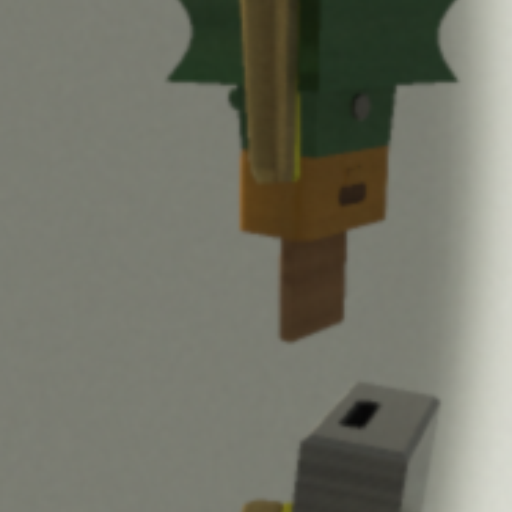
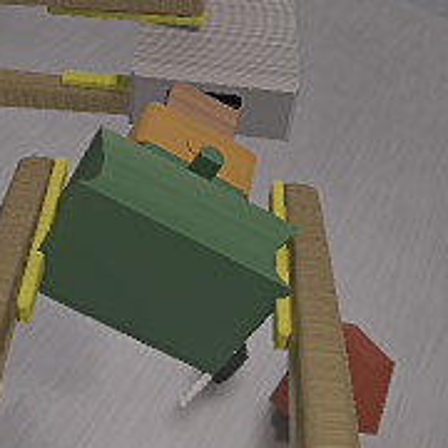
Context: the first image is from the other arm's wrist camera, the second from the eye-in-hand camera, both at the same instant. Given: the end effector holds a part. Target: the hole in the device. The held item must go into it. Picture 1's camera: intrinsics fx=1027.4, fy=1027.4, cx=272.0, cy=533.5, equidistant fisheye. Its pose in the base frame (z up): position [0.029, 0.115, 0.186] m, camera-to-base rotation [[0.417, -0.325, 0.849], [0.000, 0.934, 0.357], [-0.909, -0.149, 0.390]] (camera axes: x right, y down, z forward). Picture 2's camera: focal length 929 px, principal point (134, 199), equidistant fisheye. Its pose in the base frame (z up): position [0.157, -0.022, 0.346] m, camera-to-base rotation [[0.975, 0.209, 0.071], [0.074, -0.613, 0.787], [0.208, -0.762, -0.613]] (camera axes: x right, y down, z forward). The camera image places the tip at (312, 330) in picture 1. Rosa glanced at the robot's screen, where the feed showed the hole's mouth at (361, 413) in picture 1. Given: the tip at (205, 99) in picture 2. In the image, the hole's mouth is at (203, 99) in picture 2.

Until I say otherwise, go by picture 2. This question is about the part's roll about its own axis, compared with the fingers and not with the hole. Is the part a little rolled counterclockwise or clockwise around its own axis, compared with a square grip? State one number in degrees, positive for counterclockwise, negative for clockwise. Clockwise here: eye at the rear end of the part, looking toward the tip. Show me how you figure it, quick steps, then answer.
Across its tip, its midline runs from (174, 83) to (235, 115)
Square in the fingers, that would run from (171, 93) to (239, 105)
So it's rolled about 22° clockwise
=> -22
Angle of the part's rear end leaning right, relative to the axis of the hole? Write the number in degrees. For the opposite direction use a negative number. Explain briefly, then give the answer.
Tip at (205, 99)
50 mm back along its center line: (156, 266)
If it were straight, that would be at (192, 284)
The difference has a component of 37.3 px left
At about 6.0 px/mm, that's 37.3 / 6.0 = 6.2 mm
Its rear end leans asin(6.2 / 50) = 7° that way, so its tip points right
=> -7
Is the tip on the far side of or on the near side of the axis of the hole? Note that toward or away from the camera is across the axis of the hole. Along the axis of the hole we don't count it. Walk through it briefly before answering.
Picture 2: tip at (205, 99), hole at (203, 99)
Picture 1: tip at (312, 330), hole at (361, 413)
Let g be the gap along the axis, d the offset away from picture 2's camera, and s the offset to the right in picture 2
s ≈ 0.3 mm
In picture 2 it looks 0.0 mm out along the axis: 0.62 g + 0.79 d = 0.0
In picture 1 it looks 12.2 mm out along the axis: 0.96 g - 0.03 d + 0.28 s = 12.2
Solving: g = 12.3 mm, d = -9.7 mm
=> near side
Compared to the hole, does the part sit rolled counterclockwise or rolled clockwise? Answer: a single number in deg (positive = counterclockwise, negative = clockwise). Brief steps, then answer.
Across its tip, its midline runs from (174, 83) to (235, 115)
Matched to the hole, that would run from (171, 93) to (239, 105)
So it's rolled about 21° clockwise
=> -21
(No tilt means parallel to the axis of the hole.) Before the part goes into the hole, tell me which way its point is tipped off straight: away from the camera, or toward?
Away
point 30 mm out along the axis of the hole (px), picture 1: (386, 230)
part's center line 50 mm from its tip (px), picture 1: (320, 14)
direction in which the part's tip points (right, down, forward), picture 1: [-0.01, 0.87, 0.50]
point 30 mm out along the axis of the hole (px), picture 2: (197, 192)
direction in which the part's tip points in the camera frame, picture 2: [0.22, -0.64, 0.74]
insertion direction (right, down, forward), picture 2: [0.10, -0.70, 0.71]
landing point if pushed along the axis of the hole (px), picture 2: (207, 64)
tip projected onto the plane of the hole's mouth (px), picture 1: (303, 403)
